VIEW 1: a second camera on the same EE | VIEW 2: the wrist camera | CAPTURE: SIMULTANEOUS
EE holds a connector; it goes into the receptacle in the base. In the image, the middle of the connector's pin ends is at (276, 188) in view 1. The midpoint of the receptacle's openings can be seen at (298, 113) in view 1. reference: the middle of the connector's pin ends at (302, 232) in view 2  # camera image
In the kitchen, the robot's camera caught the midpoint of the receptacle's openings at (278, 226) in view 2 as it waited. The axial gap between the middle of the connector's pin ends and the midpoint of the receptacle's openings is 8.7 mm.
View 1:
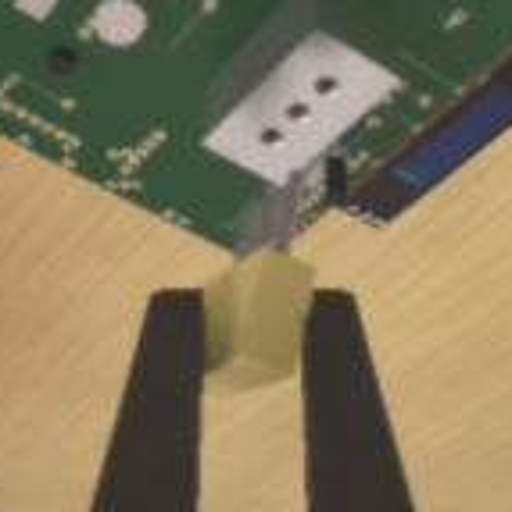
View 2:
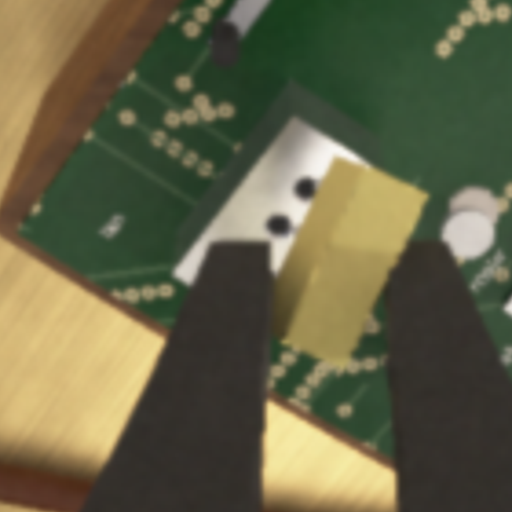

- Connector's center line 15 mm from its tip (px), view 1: (247, 313)
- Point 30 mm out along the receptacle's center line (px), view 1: (293, 326)
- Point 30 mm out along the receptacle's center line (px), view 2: (283, 373)
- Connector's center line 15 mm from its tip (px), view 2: (335, 255)
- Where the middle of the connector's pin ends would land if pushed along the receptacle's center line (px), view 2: (300, 196)
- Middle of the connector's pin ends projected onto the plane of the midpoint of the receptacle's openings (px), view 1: (278, 133)
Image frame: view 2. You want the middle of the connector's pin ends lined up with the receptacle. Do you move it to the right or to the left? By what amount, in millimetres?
2.4 mm left
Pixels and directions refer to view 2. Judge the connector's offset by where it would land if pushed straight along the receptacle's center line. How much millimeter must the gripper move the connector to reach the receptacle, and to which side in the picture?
2.4 mm to the left
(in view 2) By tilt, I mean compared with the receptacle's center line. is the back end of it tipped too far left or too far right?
right
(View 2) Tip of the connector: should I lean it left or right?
Right.
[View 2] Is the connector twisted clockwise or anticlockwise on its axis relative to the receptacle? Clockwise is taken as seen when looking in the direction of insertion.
Anticlockwise
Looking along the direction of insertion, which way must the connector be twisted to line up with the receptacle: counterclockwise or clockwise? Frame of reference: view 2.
clockwise
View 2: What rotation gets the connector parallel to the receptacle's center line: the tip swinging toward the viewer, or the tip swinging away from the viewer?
Toward
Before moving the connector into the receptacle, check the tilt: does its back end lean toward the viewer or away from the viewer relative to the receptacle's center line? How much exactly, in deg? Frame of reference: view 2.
17° toward
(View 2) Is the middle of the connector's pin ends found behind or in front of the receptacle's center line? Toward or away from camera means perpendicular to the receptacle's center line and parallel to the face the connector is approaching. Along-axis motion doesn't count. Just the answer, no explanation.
In front
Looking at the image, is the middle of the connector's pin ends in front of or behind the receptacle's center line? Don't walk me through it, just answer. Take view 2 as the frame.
In front
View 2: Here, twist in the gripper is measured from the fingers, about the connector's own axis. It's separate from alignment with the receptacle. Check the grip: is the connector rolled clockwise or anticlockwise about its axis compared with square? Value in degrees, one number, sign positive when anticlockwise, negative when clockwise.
-26
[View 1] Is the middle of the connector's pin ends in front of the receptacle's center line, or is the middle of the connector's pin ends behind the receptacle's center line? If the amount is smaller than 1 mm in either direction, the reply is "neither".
Behind
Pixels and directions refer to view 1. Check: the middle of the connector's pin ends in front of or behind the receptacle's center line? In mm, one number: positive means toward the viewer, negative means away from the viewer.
-3.4
